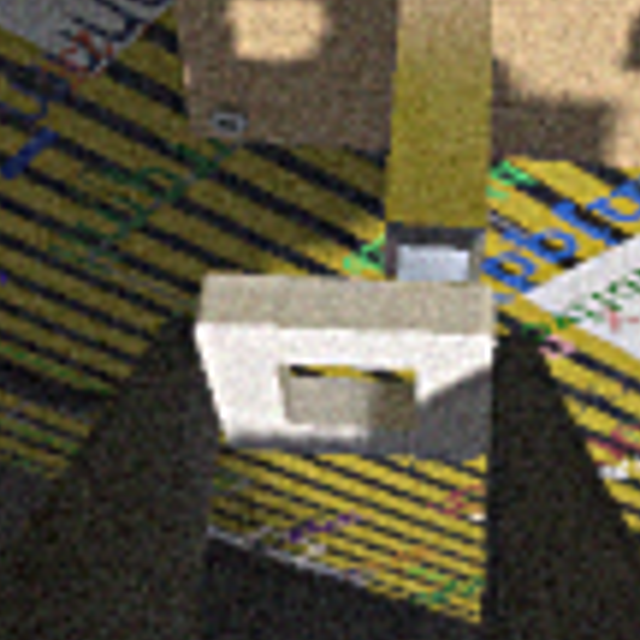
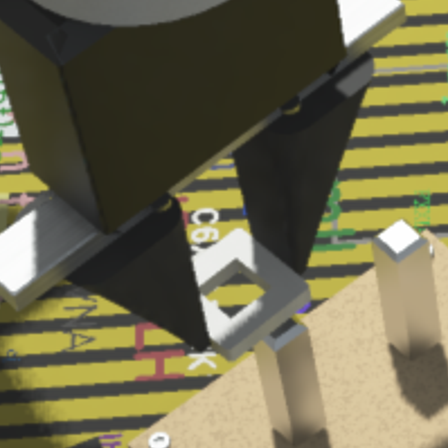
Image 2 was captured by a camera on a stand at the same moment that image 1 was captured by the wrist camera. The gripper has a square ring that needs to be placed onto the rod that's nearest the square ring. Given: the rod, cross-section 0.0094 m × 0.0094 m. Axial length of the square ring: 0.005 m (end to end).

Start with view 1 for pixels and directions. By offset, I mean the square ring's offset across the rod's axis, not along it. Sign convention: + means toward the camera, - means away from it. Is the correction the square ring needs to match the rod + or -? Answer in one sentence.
The correction is -.
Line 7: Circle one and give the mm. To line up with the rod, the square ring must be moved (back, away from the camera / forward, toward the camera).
Back, away from the camera, 4 mm
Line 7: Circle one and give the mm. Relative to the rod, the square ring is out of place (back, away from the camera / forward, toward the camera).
Forward, toward the camera, 4 mm
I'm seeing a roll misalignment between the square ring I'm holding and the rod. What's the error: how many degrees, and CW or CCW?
3° CCW
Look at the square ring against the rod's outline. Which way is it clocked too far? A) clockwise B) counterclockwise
B
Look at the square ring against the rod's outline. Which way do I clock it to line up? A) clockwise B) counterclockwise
A
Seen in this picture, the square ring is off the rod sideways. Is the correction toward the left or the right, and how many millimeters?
Toward the right, 7 mm
